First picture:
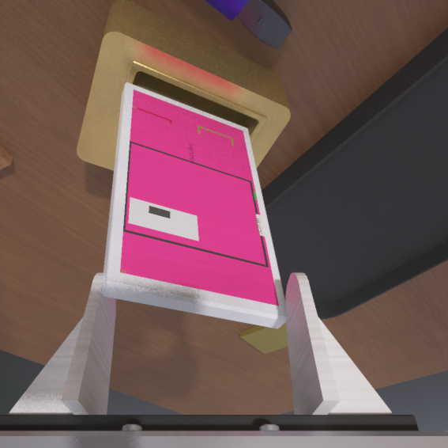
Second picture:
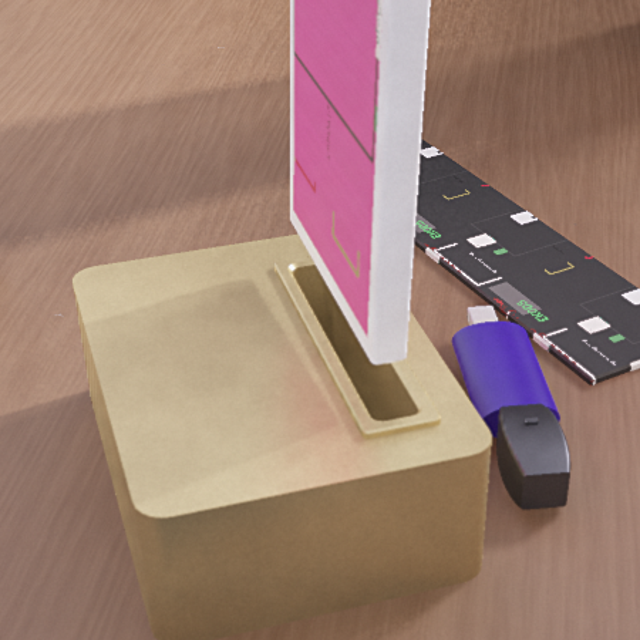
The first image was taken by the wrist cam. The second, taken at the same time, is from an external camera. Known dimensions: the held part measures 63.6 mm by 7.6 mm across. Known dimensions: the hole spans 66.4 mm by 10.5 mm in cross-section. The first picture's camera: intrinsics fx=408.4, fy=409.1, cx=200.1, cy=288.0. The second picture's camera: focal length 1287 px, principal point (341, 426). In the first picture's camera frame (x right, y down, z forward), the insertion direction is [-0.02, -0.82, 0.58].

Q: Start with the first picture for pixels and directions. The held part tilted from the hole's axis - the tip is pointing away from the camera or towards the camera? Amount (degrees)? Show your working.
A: If it were straight, the held part would be seen about 31° from end-on
It's seen about 31° from end-on
Its tail end leans 31 - 31 = 0°
=> 0°
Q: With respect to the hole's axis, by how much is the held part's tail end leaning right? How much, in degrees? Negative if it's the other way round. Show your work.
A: Tip at (187, 112)
50 mm back along its center line: (192, 179)
If it were straight, that would be at (187, 180)
The difference has a component of 4.5 px right
At about 2.41 px/mm, that's 4.5 / 2.41 = 1.9 mm
Its tail end leans asin(1.9 / 50) = 2° that way, so its tip points left
=> +2
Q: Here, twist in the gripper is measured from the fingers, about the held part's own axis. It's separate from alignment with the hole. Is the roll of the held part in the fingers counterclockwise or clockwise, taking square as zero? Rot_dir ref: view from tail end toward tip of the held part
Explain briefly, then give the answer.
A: Across its tip, its midline runs from (125, 89) to (242, 133)
Square in the fingers, that would run from (124, 114) to (250, 110)
So it's rolled about 24° clockwise
=> clockwise
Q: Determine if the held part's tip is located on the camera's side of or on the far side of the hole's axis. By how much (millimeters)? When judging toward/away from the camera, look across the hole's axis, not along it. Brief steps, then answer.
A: The first picture: tip at (187, 112), hole at (197, 106)
The second picture: tip at (343, 286), hole at (350, 332)
Let g be the gap along the axis, d the offset away from the first picture's camera, and s the offset to the right in the first picture
s ≈ -5.0 mm
In the first picture it looks 2.3 mm out along the axis: 0.51 g + 0.86 d + 0.02 s = 2.3
In the second picture it looks 10.3 mm out along the axis: 0.84 g - 0.36 d - 0.41 s = 10.3
Solving: g = 8.8 mm, d = -2.4 mm
=> camera's side, 2.4 mm
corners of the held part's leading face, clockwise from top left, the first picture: (127, 83), (245, 128), (240, 137), (124, 94)
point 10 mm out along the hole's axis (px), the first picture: (197, 118)
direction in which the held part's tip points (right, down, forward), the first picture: [-0.06, -0.81, 0.59]
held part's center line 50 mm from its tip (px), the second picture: (349, 75)
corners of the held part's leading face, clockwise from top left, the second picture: (294, 223), (315, 220), (400, 361), (376, 365)
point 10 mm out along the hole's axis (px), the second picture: (350, 294)
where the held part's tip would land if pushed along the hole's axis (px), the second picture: (343, 319)
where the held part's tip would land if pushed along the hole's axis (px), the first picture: (187, 102)
